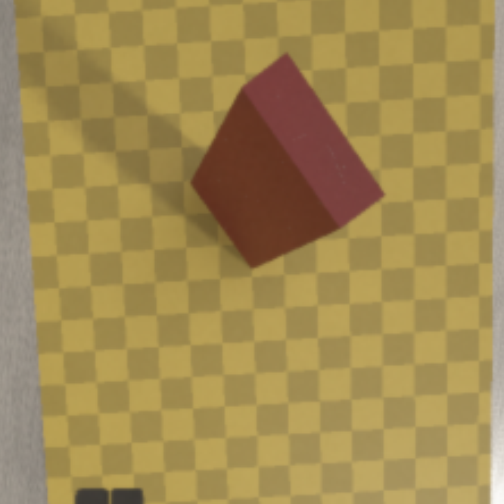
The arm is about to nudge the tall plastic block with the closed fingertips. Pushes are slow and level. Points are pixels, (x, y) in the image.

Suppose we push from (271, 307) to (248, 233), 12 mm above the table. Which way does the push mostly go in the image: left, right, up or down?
up

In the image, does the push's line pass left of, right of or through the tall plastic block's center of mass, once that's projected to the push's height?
Through it

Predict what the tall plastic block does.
It slides along with almost no turn.
